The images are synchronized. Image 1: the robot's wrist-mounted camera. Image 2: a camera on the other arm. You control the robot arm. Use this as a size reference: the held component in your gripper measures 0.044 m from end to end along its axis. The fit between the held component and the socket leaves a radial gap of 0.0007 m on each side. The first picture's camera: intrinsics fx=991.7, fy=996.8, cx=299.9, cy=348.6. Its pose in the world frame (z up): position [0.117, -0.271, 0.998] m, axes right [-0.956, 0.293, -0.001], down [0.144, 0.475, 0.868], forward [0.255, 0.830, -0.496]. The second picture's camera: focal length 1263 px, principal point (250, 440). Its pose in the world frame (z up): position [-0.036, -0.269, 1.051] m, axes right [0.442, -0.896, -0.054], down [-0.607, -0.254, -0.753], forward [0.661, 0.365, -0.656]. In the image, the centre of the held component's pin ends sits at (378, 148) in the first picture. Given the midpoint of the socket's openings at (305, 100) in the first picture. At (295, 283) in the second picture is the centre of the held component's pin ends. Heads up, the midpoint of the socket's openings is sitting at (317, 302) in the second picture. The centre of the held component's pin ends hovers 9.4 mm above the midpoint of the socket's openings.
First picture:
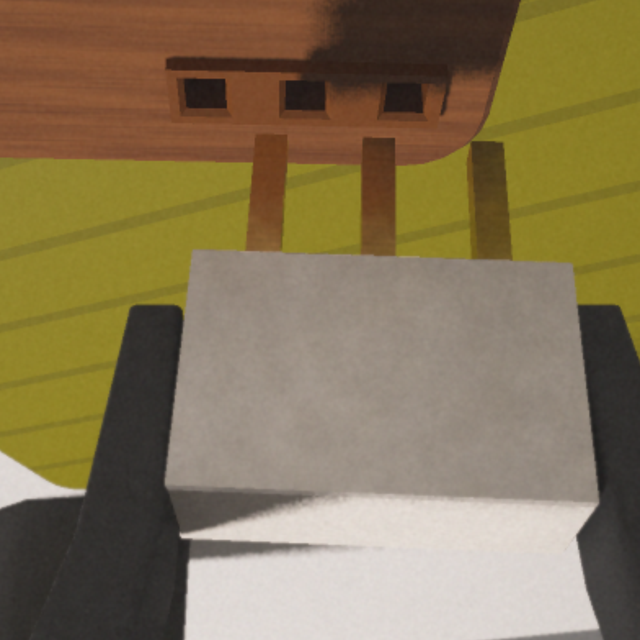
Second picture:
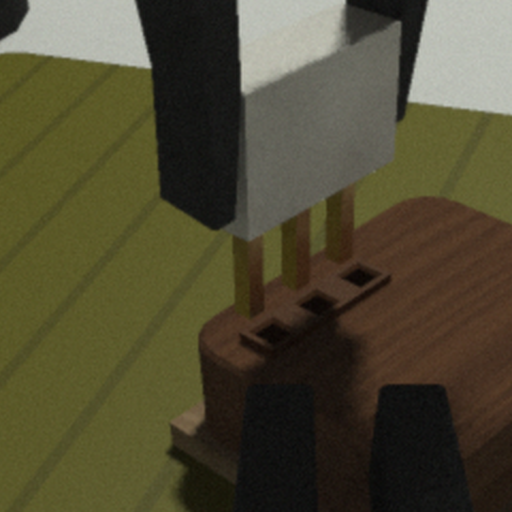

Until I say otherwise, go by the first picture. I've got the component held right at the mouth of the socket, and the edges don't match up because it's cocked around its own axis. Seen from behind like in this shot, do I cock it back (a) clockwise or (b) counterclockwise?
a

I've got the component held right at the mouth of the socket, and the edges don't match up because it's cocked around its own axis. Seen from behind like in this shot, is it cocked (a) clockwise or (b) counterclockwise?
b

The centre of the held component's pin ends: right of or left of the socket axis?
Right

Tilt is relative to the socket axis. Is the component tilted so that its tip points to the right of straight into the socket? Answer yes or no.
yes

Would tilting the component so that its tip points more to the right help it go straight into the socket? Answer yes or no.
no

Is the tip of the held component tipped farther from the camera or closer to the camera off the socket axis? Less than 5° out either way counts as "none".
none

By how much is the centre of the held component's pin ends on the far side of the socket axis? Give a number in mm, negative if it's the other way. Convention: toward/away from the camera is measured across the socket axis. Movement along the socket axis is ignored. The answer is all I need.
-1.8
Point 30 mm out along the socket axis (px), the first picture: (306, 315)
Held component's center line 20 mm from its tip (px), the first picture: (377, 298)
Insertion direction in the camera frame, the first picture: [0.00, -0.87, 0.50]
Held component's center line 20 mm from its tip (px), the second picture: (295, 183)
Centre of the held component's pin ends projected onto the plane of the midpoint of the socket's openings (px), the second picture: (297, 326)
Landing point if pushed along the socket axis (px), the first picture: (375, 87)
